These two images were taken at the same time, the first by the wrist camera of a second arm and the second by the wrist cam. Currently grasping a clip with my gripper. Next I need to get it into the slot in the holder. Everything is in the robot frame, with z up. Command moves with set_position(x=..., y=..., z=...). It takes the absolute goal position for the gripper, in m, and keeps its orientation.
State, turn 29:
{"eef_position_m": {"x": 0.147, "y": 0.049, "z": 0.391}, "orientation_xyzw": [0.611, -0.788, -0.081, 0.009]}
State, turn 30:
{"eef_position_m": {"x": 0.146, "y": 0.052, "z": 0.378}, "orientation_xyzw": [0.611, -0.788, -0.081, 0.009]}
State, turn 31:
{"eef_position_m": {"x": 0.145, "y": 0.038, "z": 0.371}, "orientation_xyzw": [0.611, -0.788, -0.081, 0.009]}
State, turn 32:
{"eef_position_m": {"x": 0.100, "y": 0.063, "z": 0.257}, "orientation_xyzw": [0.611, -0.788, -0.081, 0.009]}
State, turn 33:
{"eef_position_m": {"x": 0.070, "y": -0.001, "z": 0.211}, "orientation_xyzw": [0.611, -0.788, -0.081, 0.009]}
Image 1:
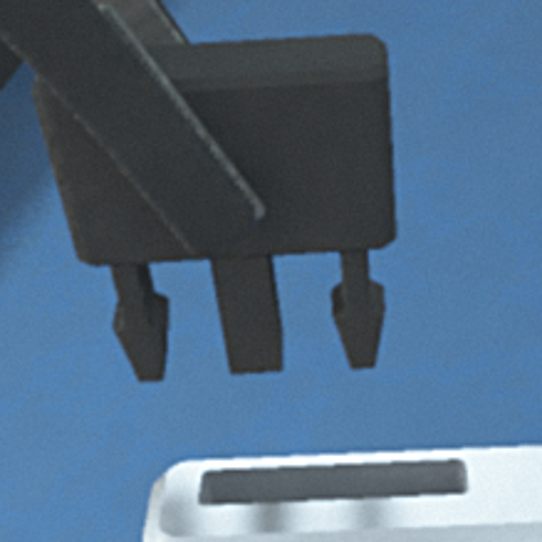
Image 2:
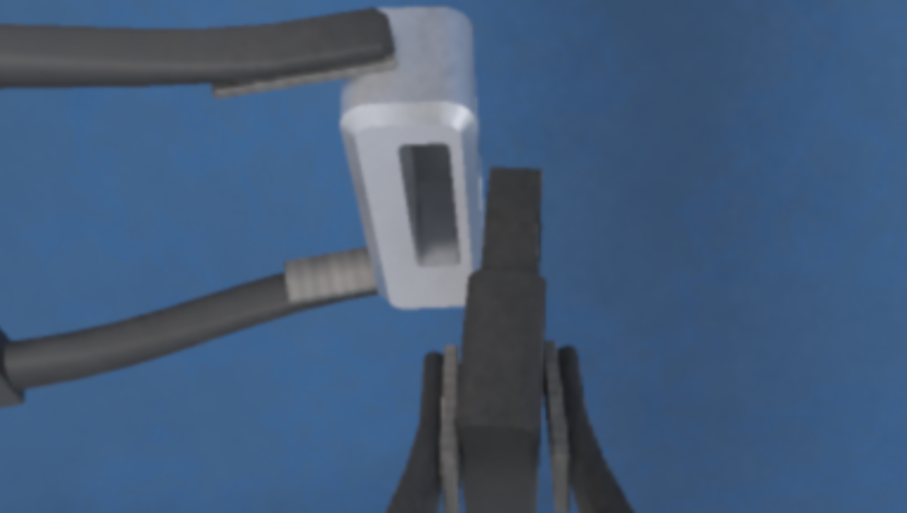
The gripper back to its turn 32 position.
set_position(x=0.100, y=0.063, z=0.257)
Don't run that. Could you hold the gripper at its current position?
set_position(x=0.070, y=-0.001, z=0.211)
